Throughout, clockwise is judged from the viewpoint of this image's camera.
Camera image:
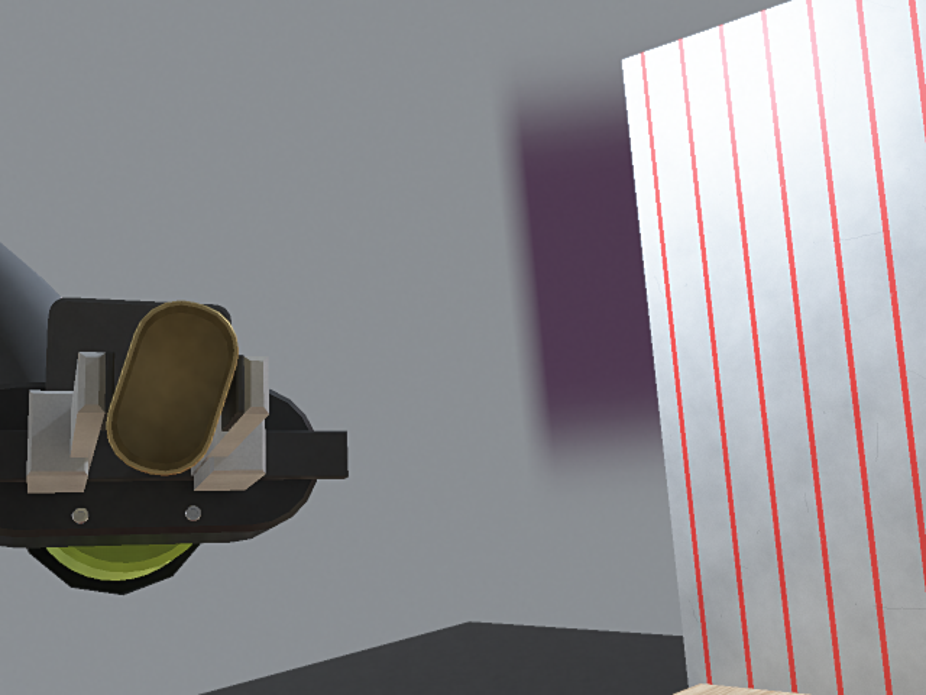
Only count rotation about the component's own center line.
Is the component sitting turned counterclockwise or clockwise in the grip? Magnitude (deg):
Clockwise, 16 degrees
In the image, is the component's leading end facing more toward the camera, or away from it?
Toward
